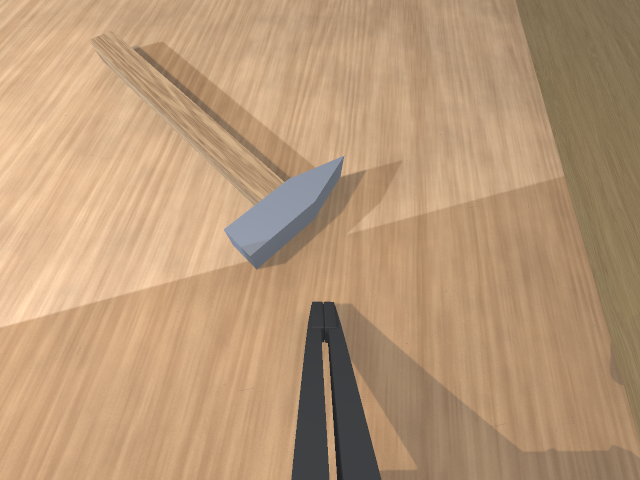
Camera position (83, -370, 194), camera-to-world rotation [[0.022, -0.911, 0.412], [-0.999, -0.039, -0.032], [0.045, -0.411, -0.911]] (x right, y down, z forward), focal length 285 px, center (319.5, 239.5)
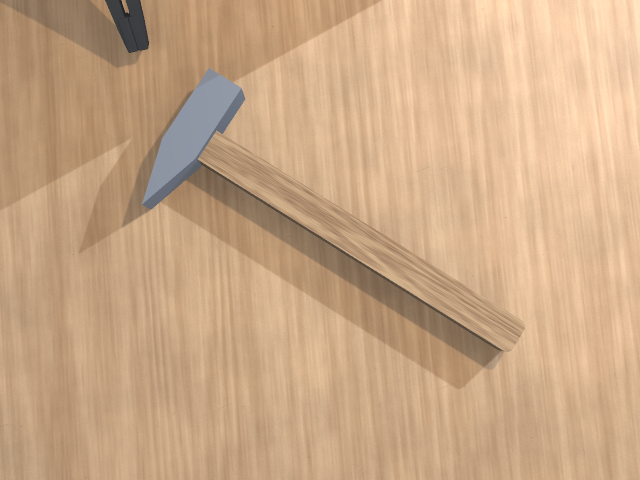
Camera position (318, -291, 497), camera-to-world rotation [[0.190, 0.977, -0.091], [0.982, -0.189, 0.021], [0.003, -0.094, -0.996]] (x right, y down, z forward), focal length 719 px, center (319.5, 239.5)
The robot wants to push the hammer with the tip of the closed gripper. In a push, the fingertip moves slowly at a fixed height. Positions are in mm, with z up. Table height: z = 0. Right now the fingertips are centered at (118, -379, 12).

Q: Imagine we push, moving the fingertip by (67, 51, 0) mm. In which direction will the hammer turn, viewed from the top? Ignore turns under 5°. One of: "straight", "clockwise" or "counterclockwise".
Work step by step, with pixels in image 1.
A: The push goes from (322, 308) to (253, 213).
In image 1, it goes mostly up.
The center of mass is at (268, 197).
The push's line passes left of the center of mass.
Pushing up, left of the center of mass, turns it clockwise.
Answer: clockwise

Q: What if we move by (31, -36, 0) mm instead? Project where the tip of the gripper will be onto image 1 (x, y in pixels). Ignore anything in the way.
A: (376, 263)
